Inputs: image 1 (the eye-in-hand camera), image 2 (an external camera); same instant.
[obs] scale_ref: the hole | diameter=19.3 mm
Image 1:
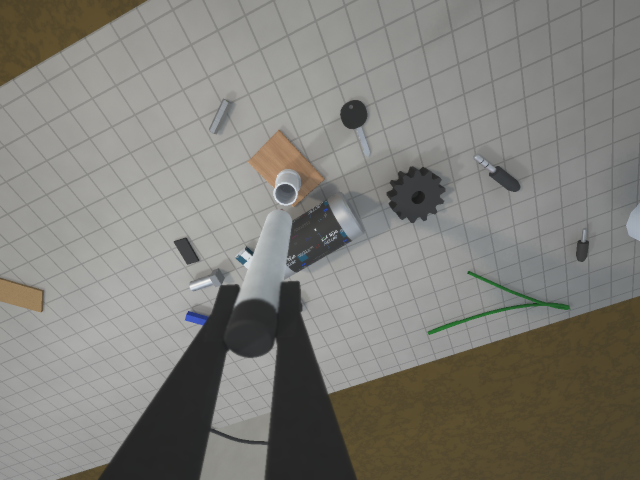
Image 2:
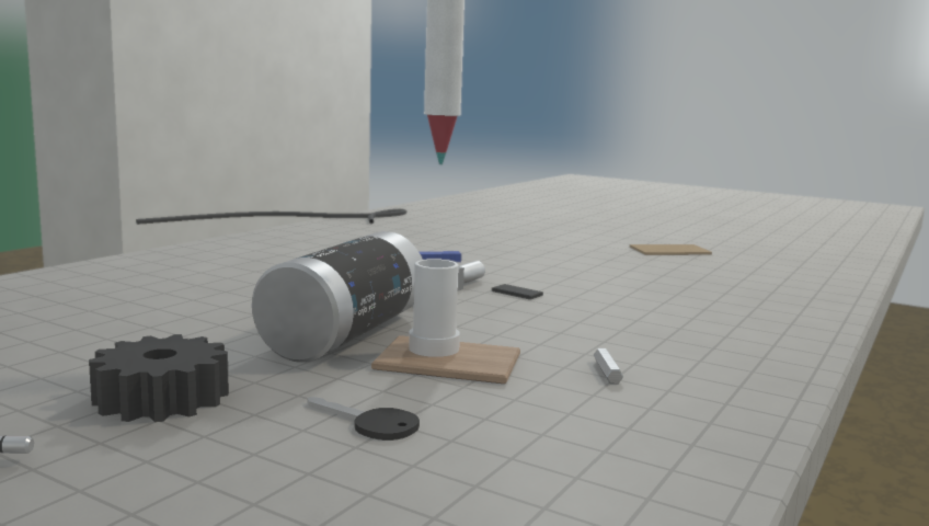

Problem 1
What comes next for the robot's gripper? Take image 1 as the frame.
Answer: Move the grasped object 3 mm farther from the camera. Then push it straight in.
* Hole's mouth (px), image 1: [285, 194]
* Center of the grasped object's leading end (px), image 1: [282, 209]
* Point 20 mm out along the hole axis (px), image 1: [283, 200]
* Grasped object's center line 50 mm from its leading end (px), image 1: [275, 237]
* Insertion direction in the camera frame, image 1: [-0.03, -0.43, 0.90]
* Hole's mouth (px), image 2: [436, 263]
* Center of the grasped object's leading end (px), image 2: [440, 164]
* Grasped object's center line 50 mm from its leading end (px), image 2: [443, 61]
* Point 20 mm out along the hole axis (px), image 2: [437, 225]
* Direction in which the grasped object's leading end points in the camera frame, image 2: [-0.04, 0.98, 0.21]
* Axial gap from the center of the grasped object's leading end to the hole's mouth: 51 mm
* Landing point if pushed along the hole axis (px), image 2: [437, 265]
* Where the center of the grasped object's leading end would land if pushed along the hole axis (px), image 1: [286, 190]
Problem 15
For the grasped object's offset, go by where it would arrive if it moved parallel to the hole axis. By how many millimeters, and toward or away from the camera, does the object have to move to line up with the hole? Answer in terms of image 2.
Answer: 3 mm away from the camera.
